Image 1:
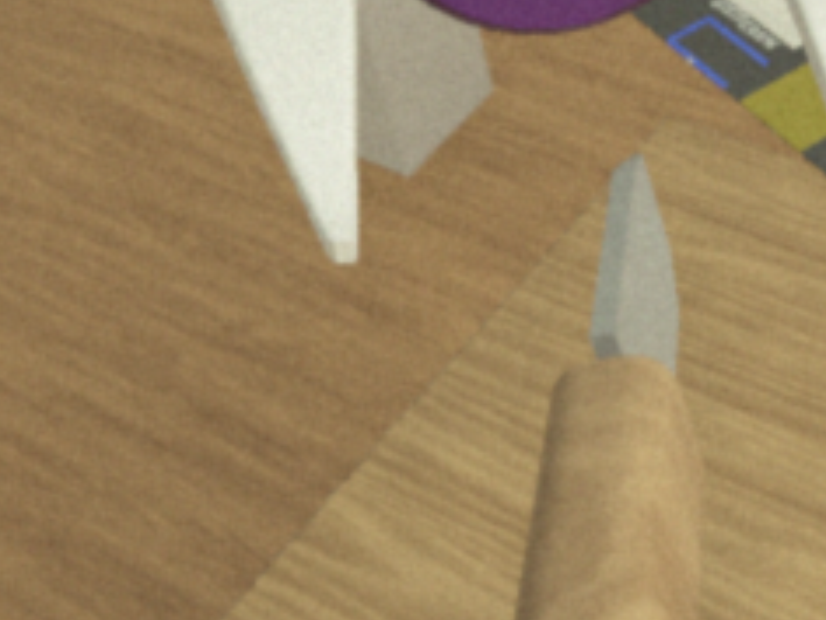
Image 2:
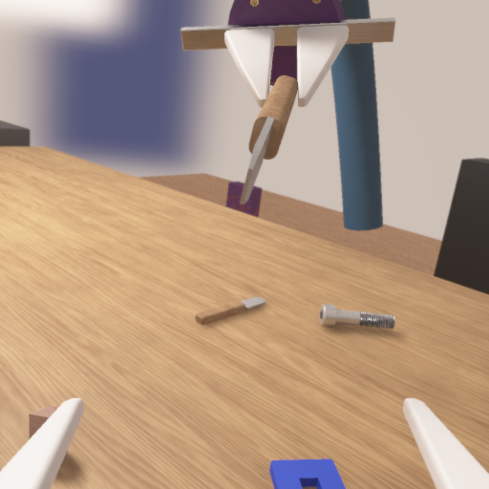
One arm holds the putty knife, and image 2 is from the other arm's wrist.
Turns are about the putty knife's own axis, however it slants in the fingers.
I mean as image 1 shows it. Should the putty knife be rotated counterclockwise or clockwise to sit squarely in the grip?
clockwise
